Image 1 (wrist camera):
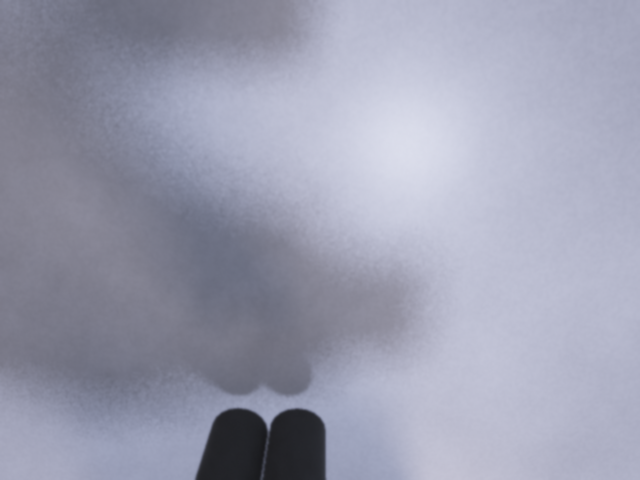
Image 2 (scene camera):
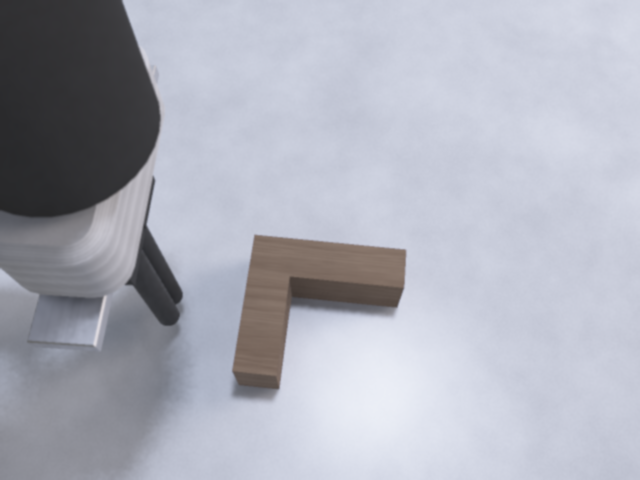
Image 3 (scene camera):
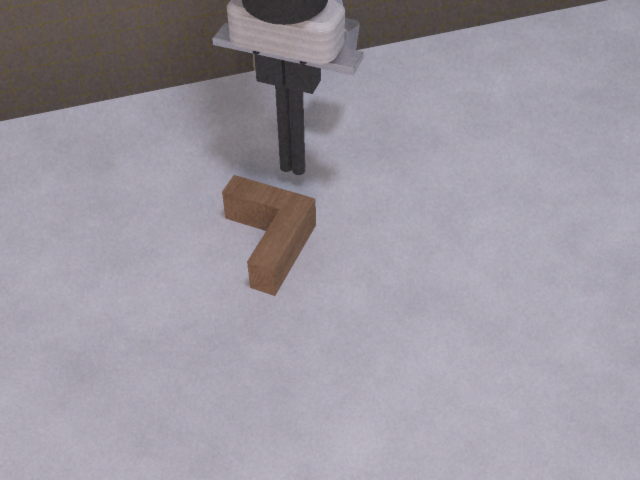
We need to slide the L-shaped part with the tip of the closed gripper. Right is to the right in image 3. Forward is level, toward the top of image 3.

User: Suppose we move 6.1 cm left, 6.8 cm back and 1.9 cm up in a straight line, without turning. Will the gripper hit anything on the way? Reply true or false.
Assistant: true
